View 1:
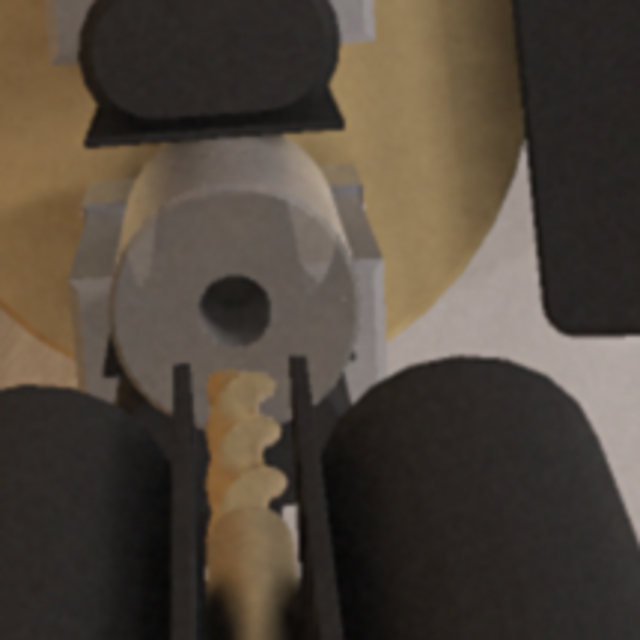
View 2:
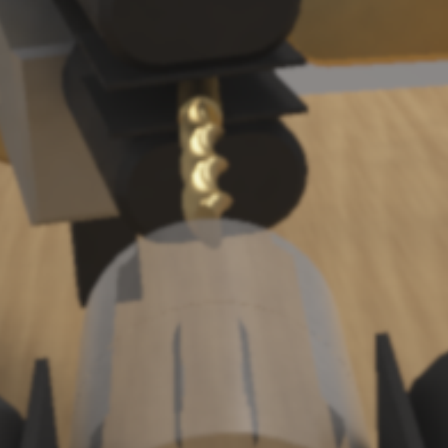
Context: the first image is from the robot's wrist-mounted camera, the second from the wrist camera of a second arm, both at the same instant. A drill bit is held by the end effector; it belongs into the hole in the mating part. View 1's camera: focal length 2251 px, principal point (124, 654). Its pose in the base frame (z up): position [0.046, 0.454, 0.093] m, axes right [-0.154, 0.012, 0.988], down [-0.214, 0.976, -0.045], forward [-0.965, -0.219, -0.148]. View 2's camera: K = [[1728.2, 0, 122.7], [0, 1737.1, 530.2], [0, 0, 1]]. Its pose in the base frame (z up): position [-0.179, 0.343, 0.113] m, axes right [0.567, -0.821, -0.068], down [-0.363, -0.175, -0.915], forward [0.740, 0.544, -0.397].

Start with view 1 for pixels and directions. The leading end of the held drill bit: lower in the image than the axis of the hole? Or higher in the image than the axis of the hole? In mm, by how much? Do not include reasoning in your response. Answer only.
Higher, 0.5 mm
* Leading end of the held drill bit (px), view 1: (241, 385)
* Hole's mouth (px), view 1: (234, 311)
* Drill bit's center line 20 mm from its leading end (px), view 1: (247, 486)
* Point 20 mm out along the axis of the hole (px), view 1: (238, 385)
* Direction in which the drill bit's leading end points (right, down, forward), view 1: [0.03, -0.35, 0.94]
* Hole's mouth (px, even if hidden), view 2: (210, 342)
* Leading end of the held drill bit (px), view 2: (208, 226)
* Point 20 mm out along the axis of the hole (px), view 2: (203, 237)
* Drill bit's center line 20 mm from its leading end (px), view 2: (202, 149)
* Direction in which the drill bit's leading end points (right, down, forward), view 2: [-0.02, 0.48, -0.88]
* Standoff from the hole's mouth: 22.1 mm
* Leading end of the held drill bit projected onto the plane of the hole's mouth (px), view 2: (217, 340)
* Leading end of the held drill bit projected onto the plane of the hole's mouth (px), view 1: (236, 304)
